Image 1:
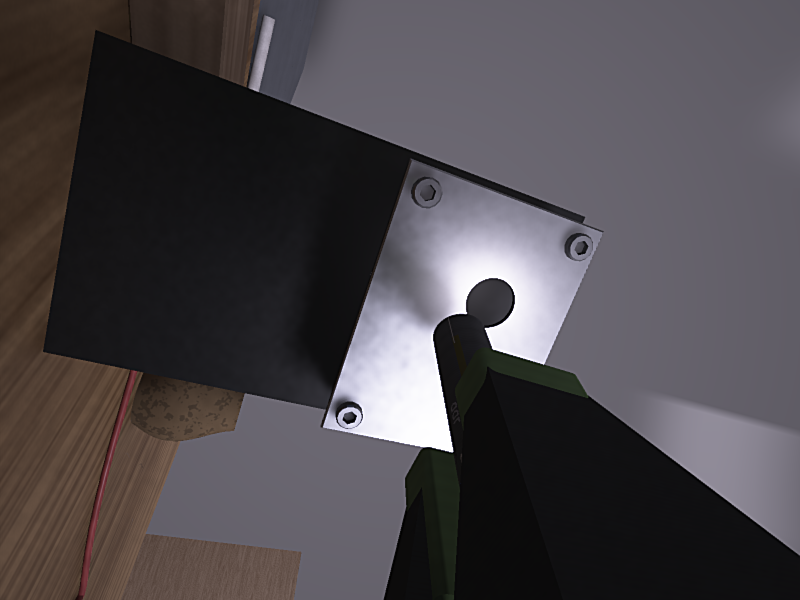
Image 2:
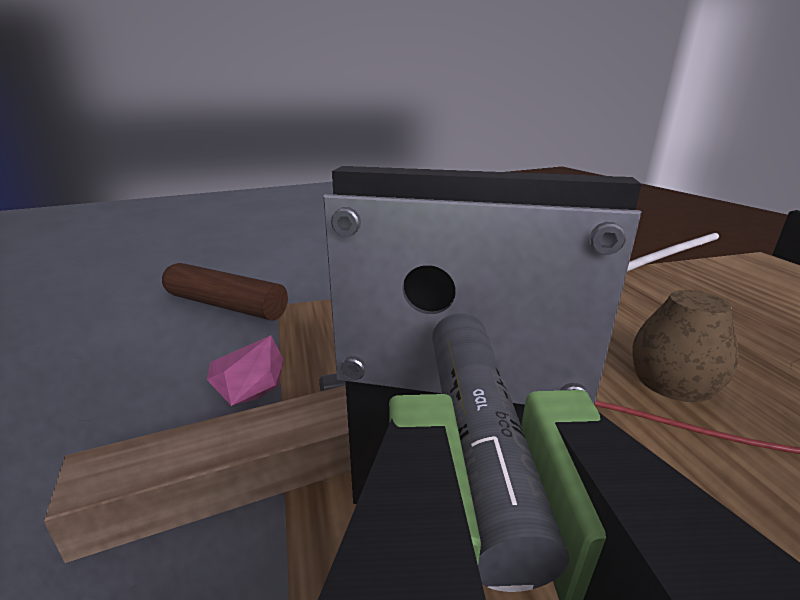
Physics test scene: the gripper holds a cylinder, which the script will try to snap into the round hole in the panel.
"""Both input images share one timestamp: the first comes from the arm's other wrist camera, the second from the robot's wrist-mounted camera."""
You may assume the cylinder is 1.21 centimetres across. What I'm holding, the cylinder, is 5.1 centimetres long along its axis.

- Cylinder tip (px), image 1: (459, 336)
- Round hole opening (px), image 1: (490, 303)
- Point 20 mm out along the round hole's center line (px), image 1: (528, 333)
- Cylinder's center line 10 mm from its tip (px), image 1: (466, 363)
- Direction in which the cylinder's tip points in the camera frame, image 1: [-0.04, -0.49, 0.87]
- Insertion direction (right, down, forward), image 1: [-0.18, -0.29, 0.94]
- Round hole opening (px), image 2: (428, 290)
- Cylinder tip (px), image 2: (458, 335)
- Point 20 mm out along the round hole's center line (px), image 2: (413, 332)
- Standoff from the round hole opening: 6.6 mm
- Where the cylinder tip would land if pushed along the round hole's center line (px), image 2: (461, 321)
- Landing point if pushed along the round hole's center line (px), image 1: (450, 326)
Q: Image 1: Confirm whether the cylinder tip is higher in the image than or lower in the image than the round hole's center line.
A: Lower
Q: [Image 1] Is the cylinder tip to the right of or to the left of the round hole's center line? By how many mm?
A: Left, 9.7 mm
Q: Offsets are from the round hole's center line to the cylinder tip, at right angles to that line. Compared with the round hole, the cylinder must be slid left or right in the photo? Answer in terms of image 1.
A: Right
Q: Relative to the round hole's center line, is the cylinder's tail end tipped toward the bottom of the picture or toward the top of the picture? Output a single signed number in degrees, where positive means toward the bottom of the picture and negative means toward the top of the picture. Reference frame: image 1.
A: 12
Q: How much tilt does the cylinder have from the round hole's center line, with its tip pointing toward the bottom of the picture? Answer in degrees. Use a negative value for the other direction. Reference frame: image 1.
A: -12
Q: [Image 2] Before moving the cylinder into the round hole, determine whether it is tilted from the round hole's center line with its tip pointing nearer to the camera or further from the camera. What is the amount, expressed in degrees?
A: Nearer, 1°
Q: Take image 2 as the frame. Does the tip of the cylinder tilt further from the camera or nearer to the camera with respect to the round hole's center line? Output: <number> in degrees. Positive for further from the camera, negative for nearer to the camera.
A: -1
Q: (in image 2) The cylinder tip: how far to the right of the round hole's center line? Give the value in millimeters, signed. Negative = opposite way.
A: 9.4
